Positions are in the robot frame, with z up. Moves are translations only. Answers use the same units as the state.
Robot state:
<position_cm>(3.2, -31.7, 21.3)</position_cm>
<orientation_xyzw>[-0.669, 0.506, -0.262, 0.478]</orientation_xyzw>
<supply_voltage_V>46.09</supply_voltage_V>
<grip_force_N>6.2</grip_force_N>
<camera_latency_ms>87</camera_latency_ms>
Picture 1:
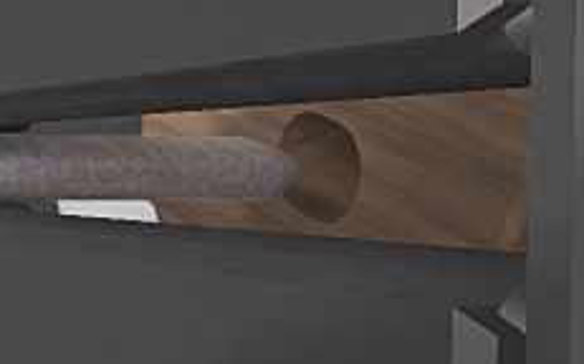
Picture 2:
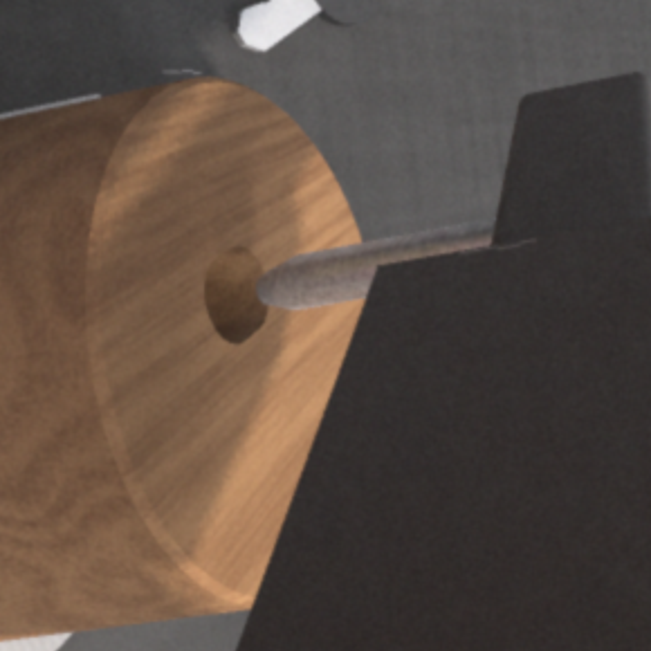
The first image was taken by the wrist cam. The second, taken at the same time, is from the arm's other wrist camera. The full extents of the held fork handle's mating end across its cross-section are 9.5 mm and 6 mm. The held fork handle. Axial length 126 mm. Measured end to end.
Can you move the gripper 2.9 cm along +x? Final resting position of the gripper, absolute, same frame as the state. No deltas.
(6.1, -31.7, 21.3)
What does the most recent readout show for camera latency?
87 ms
